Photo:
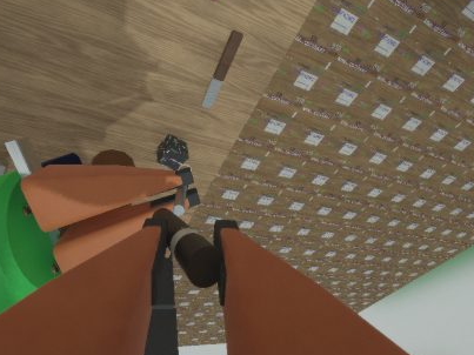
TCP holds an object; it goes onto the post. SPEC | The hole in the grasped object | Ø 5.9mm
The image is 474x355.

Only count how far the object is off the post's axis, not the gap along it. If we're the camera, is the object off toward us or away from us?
away from us
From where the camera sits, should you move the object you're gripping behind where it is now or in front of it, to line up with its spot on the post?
In front
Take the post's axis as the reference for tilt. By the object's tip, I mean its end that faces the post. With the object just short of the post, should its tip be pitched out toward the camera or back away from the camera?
Out toward the camera
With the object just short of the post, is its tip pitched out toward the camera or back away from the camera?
Back away from the camera
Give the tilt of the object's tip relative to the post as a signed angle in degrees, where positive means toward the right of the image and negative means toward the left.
-14°
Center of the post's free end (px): (178, 210)
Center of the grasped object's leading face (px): (162, 218)
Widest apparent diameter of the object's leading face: 23 px
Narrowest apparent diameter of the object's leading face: 21 px
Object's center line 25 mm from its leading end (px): (175, 232)
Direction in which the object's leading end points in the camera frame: [-0.36, 0.02, 0.93]
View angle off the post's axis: 26°
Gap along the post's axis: 2 mm
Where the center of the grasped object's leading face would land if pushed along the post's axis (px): (163, 216)
